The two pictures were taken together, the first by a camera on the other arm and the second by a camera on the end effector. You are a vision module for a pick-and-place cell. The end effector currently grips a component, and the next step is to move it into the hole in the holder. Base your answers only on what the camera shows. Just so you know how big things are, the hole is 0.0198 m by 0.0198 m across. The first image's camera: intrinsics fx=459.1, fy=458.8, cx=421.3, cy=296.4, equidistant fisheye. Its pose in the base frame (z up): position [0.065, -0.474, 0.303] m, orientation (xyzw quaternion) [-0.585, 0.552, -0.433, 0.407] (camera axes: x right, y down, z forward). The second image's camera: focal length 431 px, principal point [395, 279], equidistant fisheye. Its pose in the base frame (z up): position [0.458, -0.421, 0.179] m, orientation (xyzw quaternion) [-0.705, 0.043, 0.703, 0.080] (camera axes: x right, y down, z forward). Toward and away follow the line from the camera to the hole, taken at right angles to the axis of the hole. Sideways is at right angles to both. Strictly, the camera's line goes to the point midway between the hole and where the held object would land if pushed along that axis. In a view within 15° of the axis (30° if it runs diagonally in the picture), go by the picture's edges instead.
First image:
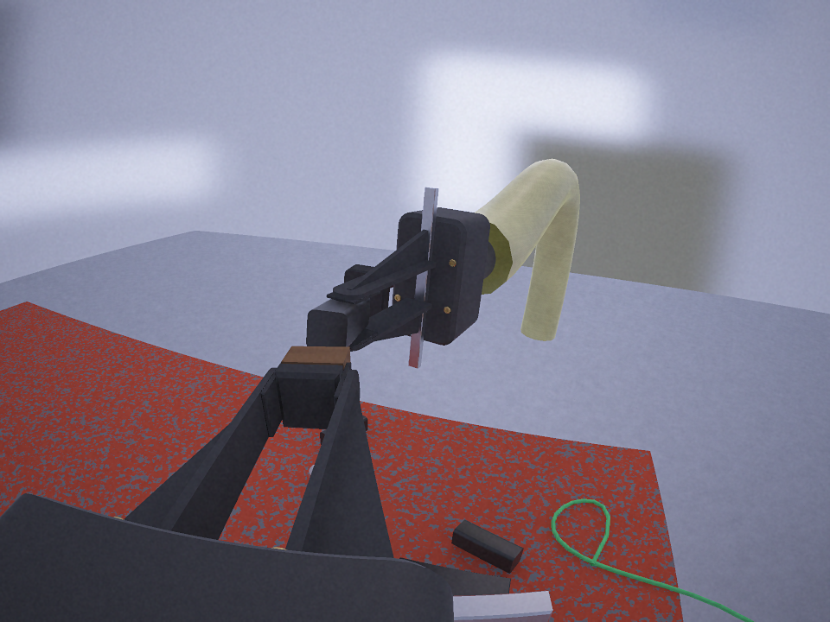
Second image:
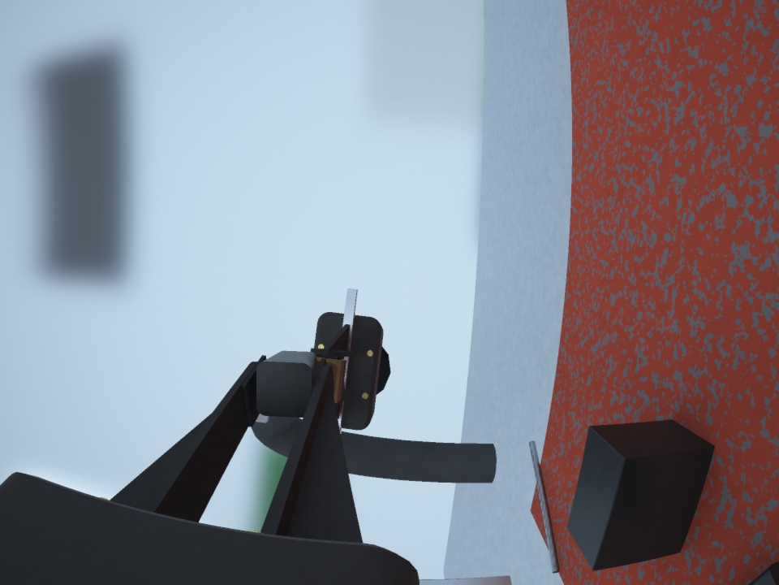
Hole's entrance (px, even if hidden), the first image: [322, 373]
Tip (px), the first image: [326, 331]
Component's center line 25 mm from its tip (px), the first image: [339, 320]
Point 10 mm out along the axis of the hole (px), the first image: [327, 362]
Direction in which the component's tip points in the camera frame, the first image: [-0.07, 0.15, -0.99]
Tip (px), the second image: [296, 371]
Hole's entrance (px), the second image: [318, 379]
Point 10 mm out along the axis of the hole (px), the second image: [314, 380]
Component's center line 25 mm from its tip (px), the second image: [291, 378]
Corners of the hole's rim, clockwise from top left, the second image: [302, 358], [338, 363], [333, 399], [298, 394]
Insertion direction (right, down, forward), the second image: [0.01, 0.17, 0.98]
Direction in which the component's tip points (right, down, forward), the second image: [-0.15, 0.10, 0.98]
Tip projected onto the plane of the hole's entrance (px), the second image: [309, 369]
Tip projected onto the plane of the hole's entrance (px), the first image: [310, 361]
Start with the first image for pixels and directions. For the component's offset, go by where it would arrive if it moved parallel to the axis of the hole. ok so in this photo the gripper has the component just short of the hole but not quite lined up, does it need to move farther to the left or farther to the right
farther to the right
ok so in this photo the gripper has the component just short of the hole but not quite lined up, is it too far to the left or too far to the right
too far to the left
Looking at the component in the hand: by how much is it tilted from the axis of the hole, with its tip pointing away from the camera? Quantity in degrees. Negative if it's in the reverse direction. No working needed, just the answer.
-7
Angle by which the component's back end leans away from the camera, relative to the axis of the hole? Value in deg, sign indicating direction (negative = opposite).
7
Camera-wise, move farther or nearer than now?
Farther
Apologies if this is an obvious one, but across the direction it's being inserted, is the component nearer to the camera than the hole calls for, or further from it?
nearer
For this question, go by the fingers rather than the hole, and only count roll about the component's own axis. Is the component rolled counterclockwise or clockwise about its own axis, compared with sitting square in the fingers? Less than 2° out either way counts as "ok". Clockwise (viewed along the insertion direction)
ok
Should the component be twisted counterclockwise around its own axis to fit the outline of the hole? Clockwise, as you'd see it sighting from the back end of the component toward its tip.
No
